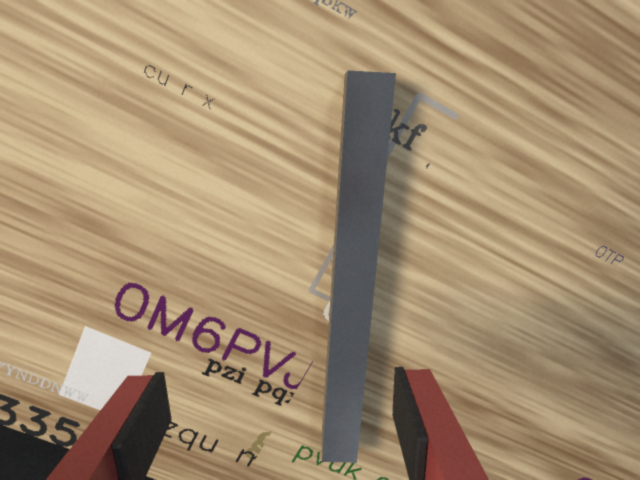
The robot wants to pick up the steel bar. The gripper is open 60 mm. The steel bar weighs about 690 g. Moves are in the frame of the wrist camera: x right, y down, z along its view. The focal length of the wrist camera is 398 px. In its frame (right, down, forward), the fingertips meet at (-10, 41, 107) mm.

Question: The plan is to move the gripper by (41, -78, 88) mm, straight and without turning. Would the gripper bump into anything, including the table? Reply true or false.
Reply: false

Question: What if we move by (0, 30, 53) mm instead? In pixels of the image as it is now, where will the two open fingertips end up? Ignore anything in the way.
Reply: (218, 420) and (368, 416)

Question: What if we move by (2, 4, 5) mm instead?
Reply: (181, 402) and (396, 397)
